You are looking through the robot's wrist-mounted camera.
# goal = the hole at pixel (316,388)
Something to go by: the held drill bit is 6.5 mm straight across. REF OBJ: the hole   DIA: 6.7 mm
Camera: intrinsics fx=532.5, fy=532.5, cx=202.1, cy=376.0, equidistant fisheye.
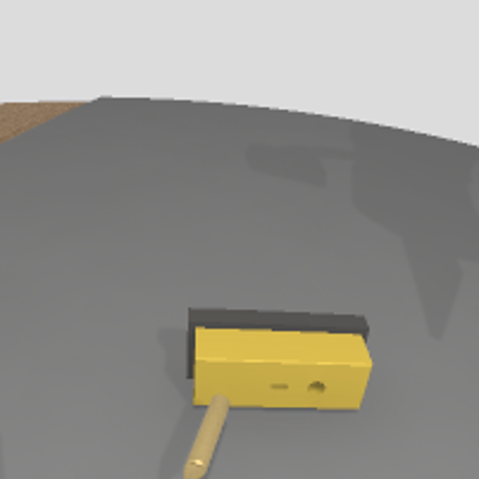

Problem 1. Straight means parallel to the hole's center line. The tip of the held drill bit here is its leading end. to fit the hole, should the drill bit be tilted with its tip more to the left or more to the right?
left
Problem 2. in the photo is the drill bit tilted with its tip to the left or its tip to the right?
right
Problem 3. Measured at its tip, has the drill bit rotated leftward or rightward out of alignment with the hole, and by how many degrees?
Rightward, 14.8°
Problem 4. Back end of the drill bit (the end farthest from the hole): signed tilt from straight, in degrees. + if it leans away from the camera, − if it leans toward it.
-4.1°
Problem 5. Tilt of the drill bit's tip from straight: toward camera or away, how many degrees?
Away, 4.1°
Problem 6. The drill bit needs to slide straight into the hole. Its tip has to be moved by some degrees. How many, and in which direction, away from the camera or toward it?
4.1 degrees, toward the camera.
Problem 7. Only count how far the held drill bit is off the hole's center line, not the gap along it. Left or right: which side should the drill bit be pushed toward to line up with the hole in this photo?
right
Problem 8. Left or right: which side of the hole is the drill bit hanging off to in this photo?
left
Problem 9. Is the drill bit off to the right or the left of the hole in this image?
The left
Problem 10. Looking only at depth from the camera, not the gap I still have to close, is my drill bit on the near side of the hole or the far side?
It's on the near side.
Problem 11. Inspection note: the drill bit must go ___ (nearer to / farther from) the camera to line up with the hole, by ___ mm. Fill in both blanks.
Farther from, 12.7 mm
